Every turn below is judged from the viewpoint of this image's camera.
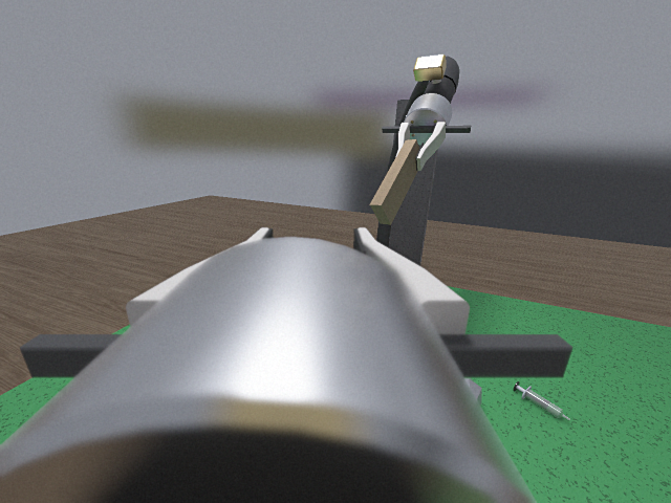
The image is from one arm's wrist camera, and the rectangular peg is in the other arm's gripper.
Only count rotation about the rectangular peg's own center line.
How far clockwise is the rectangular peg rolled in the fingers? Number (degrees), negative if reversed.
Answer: -11.4
